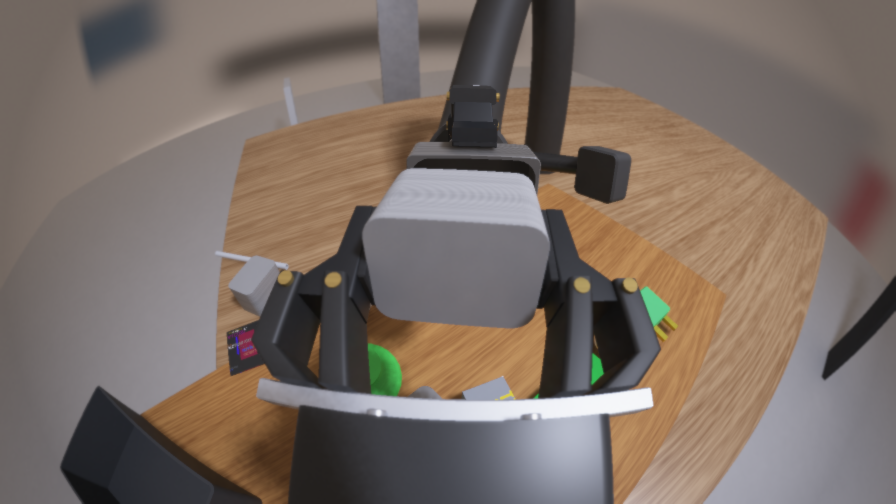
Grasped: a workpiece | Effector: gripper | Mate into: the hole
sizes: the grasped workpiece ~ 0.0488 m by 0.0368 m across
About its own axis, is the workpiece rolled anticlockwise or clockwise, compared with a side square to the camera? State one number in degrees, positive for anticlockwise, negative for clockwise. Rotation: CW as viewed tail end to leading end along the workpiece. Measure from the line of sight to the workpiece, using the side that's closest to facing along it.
7

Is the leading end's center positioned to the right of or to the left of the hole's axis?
Left

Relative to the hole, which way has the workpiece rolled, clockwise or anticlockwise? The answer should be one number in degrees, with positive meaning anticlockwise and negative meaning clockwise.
0

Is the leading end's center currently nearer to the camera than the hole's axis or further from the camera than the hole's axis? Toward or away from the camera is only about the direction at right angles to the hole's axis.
Nearer

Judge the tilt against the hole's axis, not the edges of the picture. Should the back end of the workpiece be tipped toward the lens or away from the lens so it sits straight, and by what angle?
Toward the lens, 3°

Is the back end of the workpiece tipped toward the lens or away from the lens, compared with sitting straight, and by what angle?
Away from the lens, 3°

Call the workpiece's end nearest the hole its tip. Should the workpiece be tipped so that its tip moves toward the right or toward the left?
Its tip should move toward the left.
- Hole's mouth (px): [472, 204]
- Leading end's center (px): [463, 217]
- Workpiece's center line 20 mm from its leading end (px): [458, 248]
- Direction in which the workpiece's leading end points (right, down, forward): [0.12, -0.57, 0.81]
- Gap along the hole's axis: 0.021 m
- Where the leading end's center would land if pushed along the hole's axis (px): [463, 196]
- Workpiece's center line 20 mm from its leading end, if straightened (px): [463, 245]
